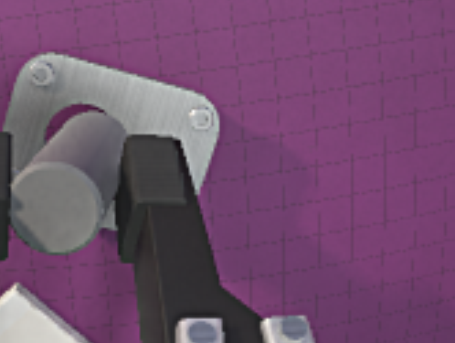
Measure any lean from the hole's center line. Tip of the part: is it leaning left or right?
Right.
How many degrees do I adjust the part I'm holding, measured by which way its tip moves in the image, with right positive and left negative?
-8.1°
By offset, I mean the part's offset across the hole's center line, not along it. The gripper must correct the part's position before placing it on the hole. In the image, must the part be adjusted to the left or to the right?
To the left
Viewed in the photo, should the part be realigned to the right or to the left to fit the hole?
Left
